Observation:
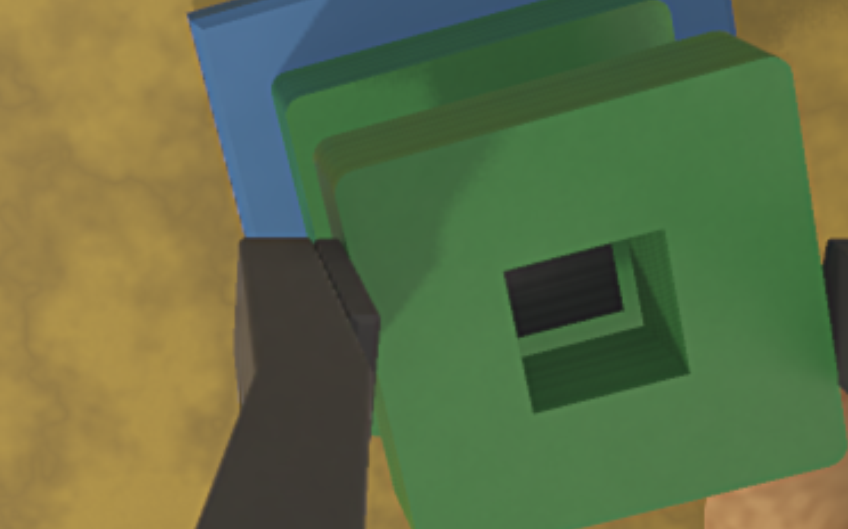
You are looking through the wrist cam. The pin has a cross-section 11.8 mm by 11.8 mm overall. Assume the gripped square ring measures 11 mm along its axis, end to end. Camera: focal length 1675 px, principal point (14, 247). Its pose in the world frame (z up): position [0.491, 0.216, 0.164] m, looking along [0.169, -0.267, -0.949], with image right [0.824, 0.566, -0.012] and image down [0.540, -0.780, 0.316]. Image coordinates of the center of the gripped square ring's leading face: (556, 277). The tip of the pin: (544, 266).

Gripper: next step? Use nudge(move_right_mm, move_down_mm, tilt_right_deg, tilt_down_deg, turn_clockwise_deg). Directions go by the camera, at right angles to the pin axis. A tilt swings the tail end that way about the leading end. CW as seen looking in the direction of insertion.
nudge(-0.2, 0.1, 0, 0, 0)
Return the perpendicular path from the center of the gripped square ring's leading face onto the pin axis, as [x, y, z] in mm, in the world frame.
[-0.1, -0.1, 0.0]
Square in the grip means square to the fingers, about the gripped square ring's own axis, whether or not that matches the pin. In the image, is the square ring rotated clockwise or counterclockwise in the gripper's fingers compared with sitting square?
counterclockwise
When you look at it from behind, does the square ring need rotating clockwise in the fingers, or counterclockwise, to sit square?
clockwise
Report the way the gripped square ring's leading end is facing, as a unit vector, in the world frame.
[0.00, 0.00, -1.00]
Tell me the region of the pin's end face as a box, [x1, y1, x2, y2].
[463, 185, 624, 345]
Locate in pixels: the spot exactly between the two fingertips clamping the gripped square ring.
(574, 296)
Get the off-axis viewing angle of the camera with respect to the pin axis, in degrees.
25 degrees
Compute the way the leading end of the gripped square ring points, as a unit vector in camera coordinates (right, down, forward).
[0.01, -0.32, 0.95]
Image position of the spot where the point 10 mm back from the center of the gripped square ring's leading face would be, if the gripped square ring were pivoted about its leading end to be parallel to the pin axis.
(594, 320)
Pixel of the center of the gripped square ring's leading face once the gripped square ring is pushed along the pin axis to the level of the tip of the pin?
(546, 266)
